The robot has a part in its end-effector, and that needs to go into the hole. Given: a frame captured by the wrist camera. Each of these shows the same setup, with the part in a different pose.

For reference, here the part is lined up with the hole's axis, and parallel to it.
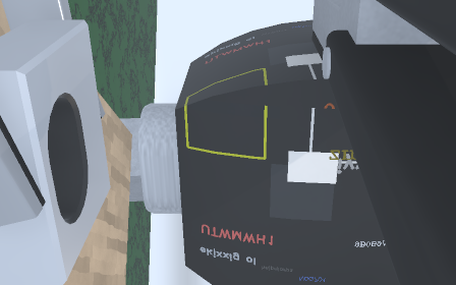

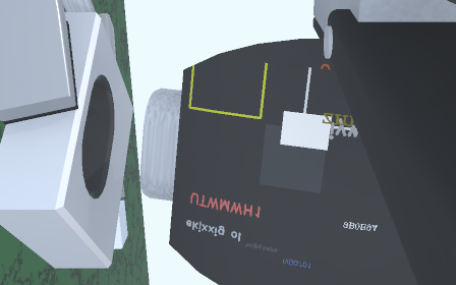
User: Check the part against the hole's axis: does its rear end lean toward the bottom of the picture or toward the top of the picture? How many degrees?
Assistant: 7° down
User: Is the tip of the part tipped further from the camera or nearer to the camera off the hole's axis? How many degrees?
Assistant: 4° further
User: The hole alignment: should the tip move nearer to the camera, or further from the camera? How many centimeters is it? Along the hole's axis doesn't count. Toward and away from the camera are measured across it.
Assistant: 0.2 cm further
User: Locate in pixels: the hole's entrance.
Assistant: [100, 135]
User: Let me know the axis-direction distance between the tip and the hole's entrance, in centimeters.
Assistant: 1.4

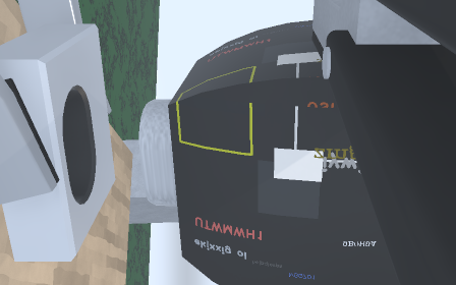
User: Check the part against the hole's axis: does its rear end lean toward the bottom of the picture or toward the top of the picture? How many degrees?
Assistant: 2° down
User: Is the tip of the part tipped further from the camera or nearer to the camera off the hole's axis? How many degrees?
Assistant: 6° further
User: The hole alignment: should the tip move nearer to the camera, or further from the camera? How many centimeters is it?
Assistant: 0.8 cm further
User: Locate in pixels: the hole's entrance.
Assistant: [80, 145]
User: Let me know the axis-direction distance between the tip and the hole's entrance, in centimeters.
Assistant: 2.1

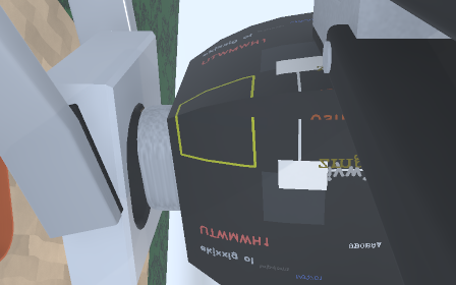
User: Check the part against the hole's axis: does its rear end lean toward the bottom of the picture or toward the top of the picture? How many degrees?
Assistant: 2° up
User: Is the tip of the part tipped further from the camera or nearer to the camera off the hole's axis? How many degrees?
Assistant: 2° further
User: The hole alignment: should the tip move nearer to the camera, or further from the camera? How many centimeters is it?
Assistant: 0.1 cm further
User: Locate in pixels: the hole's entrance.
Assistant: [141, 167]
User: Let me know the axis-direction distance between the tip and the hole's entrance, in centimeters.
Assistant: 0.2

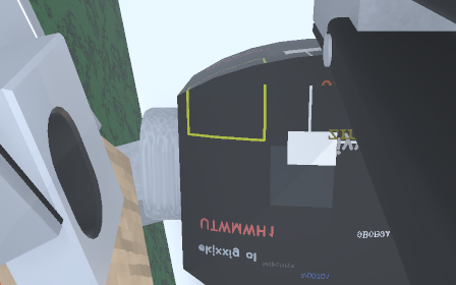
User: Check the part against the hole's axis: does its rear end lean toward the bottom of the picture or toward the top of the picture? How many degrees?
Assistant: 13° down
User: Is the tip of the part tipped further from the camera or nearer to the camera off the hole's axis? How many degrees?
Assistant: 1° further
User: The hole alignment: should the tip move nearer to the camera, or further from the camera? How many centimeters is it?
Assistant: 0.5 cm nearer
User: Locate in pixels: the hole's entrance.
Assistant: [77, 173]
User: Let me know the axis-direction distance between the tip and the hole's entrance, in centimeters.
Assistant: 1.6

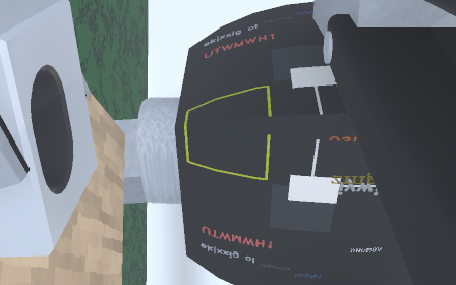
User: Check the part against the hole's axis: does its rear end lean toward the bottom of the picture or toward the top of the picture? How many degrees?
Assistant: 2° down
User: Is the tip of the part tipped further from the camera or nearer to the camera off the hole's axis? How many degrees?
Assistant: 0°
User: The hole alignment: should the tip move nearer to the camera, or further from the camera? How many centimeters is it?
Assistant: 0.4 cm further
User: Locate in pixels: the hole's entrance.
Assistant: [54, 130]
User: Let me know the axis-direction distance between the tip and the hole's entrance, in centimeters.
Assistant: 2.4

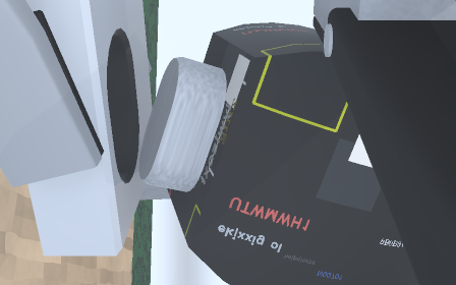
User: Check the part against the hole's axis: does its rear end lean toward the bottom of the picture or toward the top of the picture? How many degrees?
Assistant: 14° down
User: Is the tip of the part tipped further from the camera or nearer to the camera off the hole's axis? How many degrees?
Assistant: 23° nearer
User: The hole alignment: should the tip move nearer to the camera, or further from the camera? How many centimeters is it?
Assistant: 0.1 cm further
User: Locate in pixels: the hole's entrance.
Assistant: [125, 107]
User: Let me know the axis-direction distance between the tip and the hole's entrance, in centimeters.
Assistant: 0.7

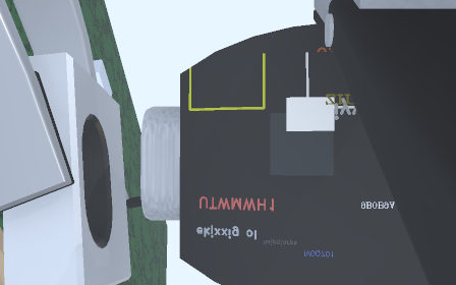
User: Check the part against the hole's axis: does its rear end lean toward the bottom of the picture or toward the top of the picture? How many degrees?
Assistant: 7° down
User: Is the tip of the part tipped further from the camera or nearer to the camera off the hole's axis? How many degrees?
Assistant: 1° further
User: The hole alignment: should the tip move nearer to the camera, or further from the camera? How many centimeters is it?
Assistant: 0.1 cm further
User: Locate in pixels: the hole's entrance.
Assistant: [98, 180]
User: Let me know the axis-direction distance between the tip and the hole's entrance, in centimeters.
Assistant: 1.3
